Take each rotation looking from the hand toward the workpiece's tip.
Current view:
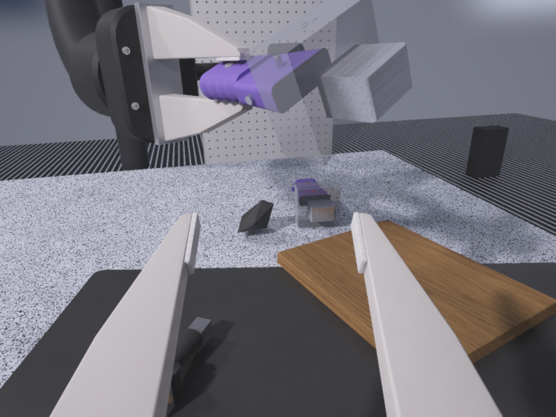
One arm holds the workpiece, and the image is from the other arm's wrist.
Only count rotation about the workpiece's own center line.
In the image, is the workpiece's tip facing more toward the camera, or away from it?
Toward
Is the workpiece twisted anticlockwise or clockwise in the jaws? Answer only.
Clockwise
